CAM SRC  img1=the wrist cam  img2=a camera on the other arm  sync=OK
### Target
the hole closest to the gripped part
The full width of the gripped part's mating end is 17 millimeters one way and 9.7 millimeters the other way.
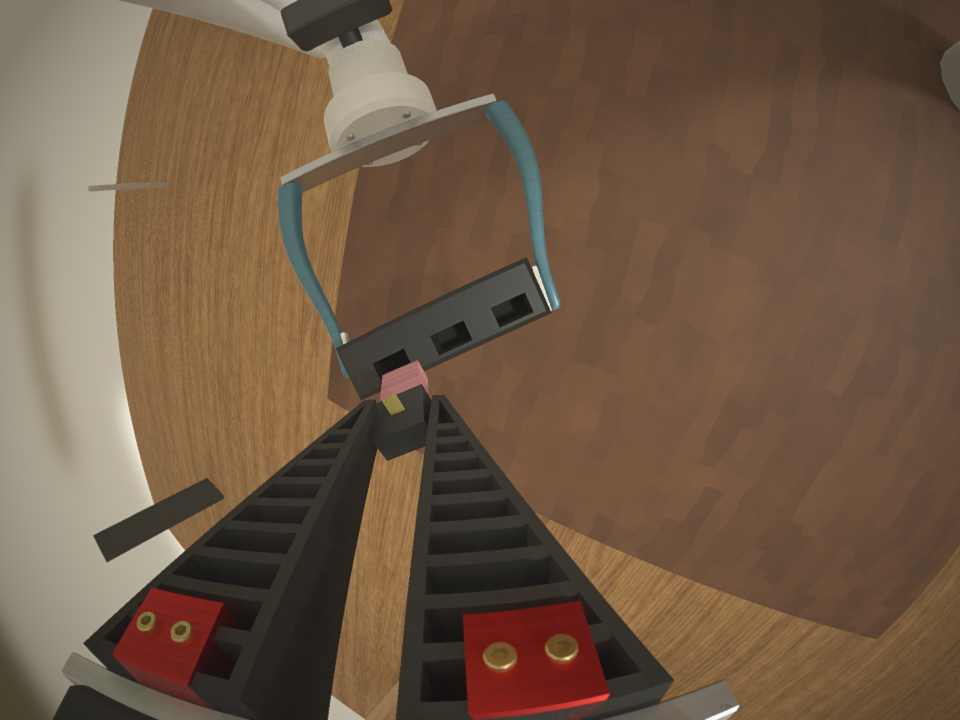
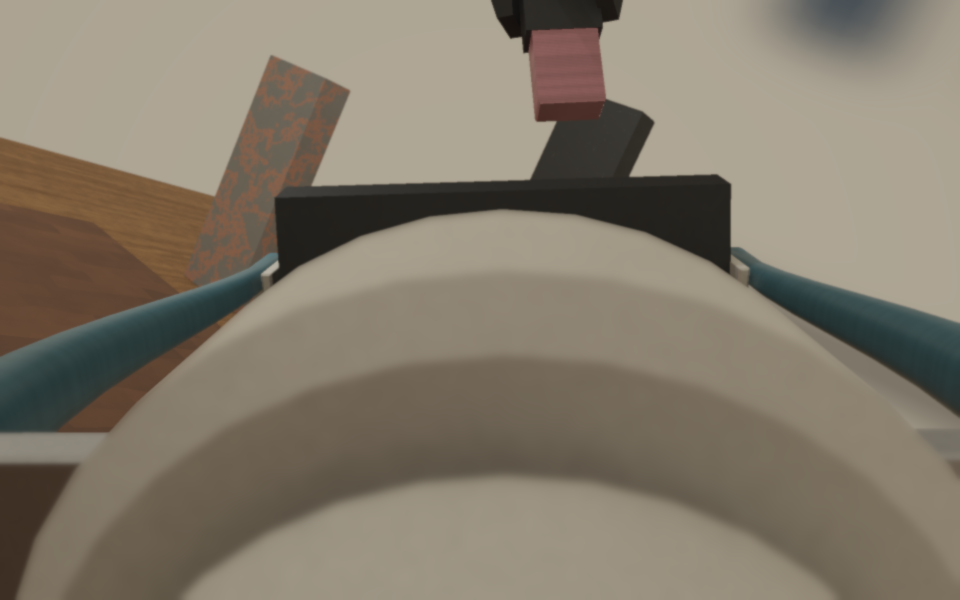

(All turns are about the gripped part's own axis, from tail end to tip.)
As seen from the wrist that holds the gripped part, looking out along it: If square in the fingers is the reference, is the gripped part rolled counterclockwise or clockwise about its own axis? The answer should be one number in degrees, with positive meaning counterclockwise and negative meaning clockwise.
19

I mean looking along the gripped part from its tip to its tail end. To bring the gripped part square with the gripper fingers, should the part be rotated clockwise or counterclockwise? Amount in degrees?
19° counterclockwise

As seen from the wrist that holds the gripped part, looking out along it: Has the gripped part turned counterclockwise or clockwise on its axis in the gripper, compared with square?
counterclockwise
